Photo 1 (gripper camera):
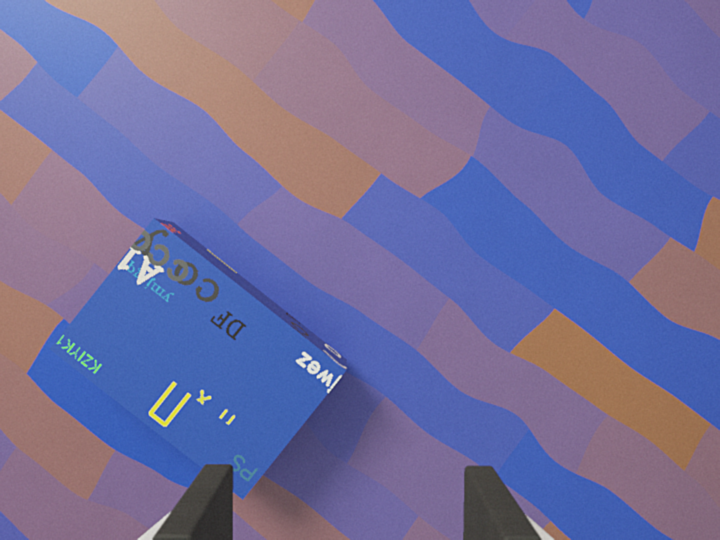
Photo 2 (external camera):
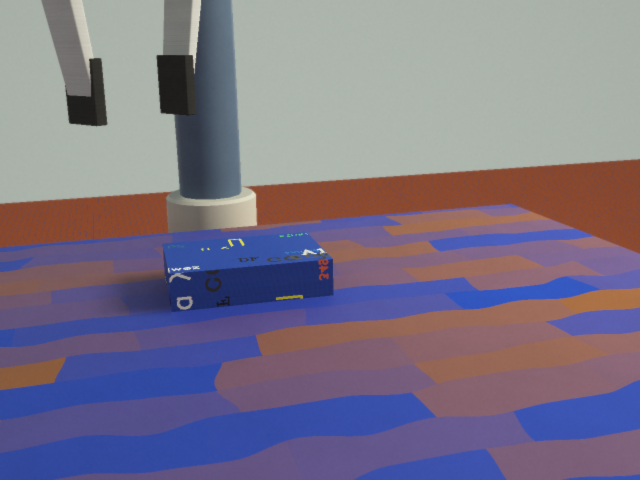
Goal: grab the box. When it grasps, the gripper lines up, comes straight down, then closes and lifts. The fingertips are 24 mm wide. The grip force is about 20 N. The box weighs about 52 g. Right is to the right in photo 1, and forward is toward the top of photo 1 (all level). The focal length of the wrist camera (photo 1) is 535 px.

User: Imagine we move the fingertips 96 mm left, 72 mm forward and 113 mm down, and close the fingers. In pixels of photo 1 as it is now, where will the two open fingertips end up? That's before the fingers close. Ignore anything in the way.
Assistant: (80, 250) and (210, 252)

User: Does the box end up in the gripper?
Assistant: No
